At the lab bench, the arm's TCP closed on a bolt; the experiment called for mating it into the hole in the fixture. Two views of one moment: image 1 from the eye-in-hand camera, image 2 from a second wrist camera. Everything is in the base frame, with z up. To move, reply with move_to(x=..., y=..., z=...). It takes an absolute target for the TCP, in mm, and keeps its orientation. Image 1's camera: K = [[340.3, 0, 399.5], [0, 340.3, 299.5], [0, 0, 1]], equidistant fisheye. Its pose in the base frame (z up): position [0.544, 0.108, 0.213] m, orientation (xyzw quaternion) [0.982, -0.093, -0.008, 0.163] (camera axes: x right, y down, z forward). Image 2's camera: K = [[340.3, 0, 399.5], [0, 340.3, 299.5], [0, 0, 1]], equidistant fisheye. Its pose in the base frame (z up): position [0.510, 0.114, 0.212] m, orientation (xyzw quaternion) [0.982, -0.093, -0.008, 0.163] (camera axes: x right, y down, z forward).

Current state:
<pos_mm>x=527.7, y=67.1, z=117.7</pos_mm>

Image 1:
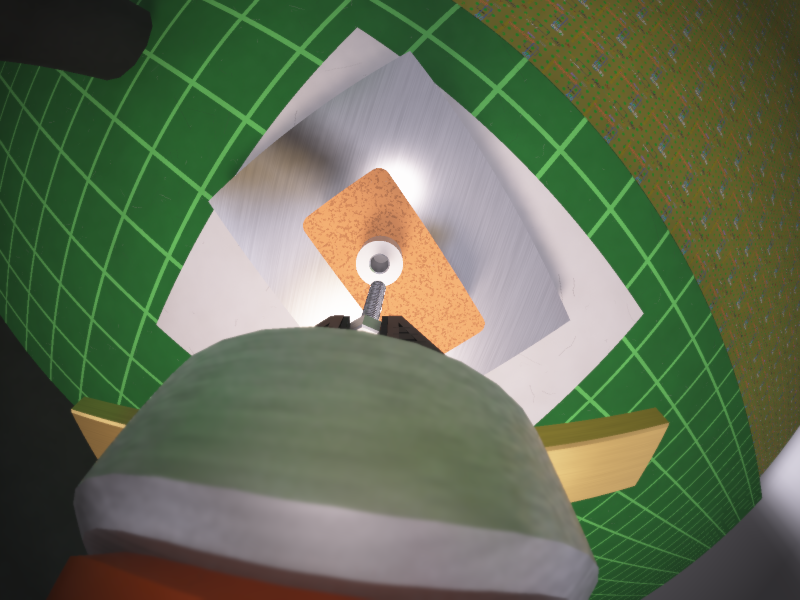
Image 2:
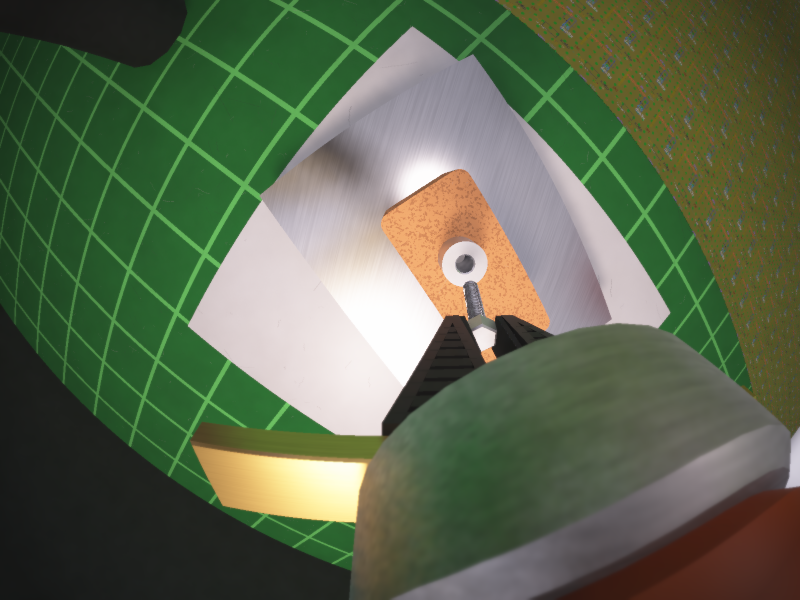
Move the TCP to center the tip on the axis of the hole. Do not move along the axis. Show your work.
Now at x=527.7, y=67.1, z=117.7
Move by x=1.1, y=5.9, z=0.0
x: 527.7 + 1.1 = 528.8
y: 67.1 + 5.9 = 73.0
z: 117.7 + 0.0 = 117.7
So: move_to(x=528.8, y=73.0, z=117.7)
